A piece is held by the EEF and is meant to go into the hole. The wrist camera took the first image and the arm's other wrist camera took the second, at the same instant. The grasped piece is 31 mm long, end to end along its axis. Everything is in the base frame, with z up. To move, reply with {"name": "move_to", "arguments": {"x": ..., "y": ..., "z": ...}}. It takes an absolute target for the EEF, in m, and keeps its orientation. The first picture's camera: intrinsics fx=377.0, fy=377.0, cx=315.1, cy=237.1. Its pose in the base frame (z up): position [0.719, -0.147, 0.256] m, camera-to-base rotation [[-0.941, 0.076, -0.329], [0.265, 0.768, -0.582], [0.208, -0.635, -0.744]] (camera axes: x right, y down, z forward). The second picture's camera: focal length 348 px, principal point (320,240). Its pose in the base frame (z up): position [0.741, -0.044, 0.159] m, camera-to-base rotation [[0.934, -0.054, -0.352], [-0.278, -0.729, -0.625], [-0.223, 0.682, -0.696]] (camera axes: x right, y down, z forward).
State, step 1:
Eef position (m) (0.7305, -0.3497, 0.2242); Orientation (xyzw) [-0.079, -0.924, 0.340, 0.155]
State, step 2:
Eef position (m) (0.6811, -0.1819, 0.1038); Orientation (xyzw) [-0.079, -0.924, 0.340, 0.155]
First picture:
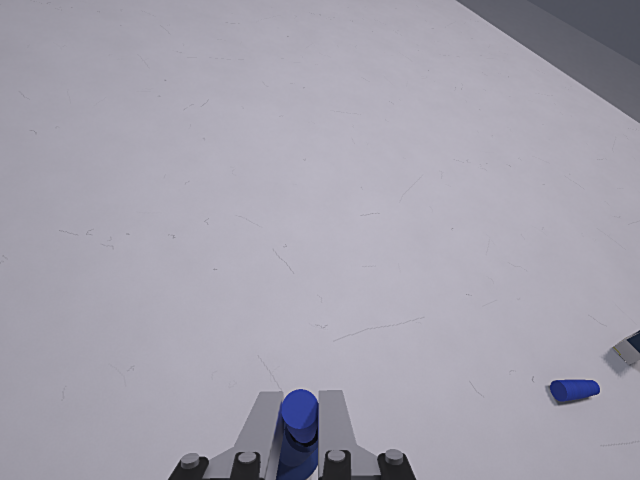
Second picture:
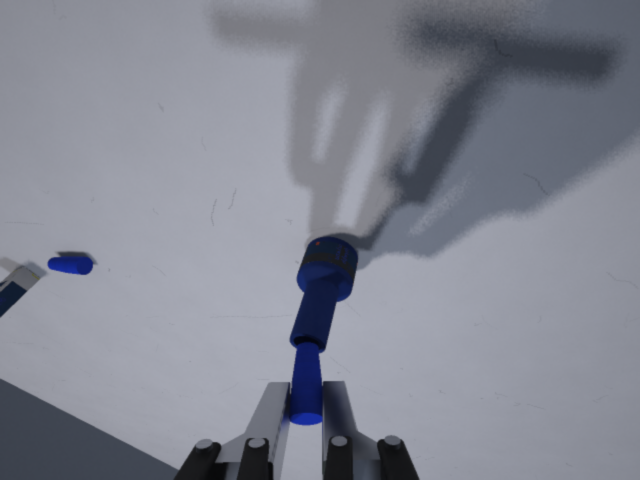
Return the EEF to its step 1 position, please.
{"name": "move_to", "arguments": {"x": 0.7305, "y": -0.3497, "z": 0.2242}}
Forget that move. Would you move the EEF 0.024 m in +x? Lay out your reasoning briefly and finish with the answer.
Now at (0.6811, -0.1819, 0.1038)
Move by (0.0240, 0.0000, 0.0000)
x: 0.6811 + 0.0240 = 0.7051
y: -0.1819 + 0.0000 = -0.1819
z: 0.1038 + 0.0000 = 0.1038
Answer: {"name": "move_to", "arguments": {"x": 0.7051, "y": -0.1819, "z": 0.1038}}
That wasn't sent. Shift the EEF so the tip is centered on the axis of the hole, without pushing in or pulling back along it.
{"name": "move_to", "arguments": {"x": 0.6802, "y": -0.1825, "z": 0.1038}}
